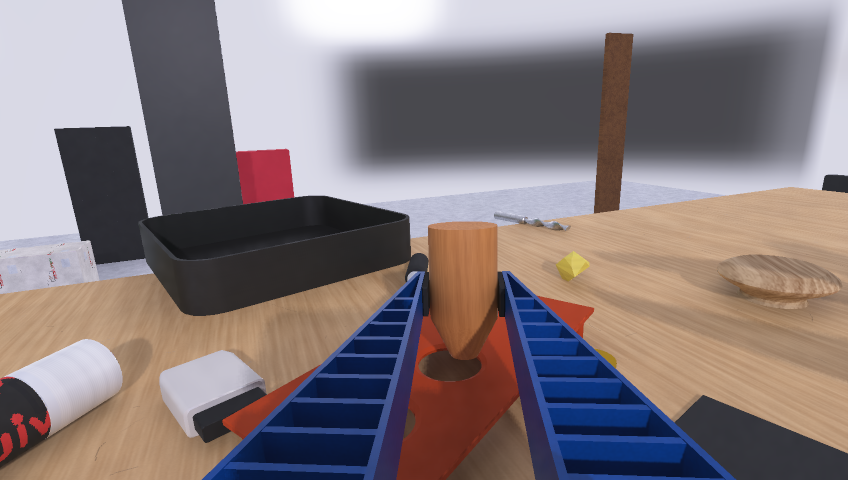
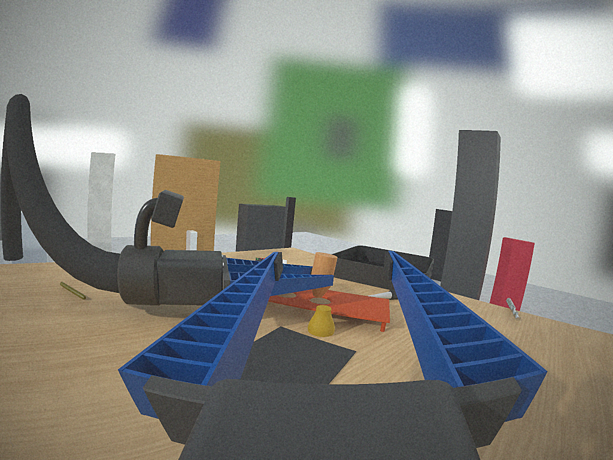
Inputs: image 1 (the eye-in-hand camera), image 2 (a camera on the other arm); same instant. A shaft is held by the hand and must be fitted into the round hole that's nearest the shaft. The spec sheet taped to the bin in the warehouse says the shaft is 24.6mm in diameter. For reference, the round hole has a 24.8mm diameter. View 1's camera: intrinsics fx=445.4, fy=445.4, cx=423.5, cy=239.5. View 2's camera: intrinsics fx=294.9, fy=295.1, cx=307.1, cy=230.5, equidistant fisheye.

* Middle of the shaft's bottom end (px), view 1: (464, 354)
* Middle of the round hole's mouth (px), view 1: (449, 361)
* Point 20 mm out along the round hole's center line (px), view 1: (448, 313)
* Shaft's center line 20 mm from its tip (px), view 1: (463, 302)
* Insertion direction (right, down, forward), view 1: [0.03, 0.97, 0.26]
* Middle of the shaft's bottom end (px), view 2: (317, 296)
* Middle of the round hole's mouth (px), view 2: (320, 299)
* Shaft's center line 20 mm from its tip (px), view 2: (321, 279)
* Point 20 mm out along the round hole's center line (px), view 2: (322, 283)
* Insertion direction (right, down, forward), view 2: [-0.10, 0.99, 0.13]
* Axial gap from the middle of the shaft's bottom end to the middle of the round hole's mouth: 6.7 mm
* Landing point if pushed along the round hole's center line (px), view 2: (316, 301)
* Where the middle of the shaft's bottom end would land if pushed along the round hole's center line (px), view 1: (464, 370)

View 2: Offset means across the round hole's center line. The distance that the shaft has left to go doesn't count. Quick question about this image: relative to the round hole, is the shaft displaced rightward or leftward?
It's displaced leftward.

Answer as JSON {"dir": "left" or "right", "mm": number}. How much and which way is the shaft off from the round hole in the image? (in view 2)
{"dir": "left", "mm": 3.8}

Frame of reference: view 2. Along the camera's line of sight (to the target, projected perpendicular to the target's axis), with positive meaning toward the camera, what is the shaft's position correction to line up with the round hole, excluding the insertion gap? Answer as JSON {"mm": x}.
{"mm": -7.7}

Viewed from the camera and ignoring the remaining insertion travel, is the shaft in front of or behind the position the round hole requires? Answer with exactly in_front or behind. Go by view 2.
in_front

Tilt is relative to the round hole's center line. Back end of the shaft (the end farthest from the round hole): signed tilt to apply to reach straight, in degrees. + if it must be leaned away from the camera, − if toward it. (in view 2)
-3°

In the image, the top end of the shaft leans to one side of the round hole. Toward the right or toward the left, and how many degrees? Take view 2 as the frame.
Toward the right, 5°

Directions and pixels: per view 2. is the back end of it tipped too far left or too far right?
right
